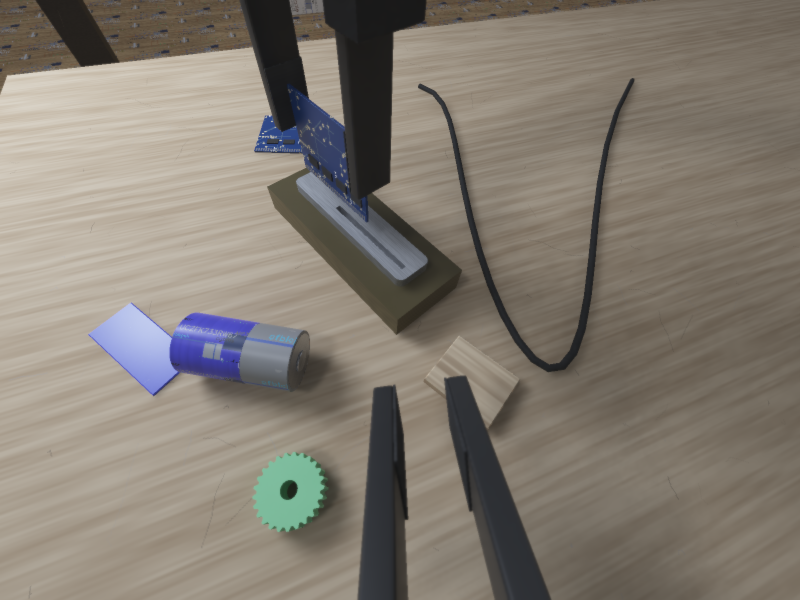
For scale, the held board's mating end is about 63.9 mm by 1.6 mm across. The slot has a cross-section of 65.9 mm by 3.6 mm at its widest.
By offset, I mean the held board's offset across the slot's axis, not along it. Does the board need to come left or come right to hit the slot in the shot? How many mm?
Right, 18 mm
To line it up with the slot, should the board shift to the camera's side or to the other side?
the camera's side
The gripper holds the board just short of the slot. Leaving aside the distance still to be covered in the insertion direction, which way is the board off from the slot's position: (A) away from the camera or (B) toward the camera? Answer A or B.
A
